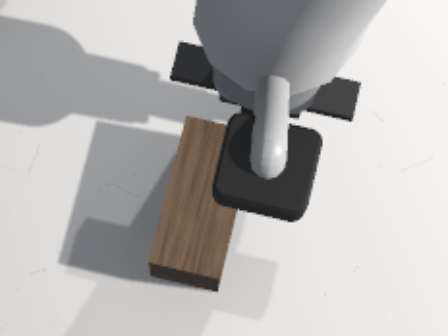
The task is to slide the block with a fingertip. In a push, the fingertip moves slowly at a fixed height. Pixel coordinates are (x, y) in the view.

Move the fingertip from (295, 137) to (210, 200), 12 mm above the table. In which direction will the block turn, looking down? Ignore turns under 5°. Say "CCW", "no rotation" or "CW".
CCW
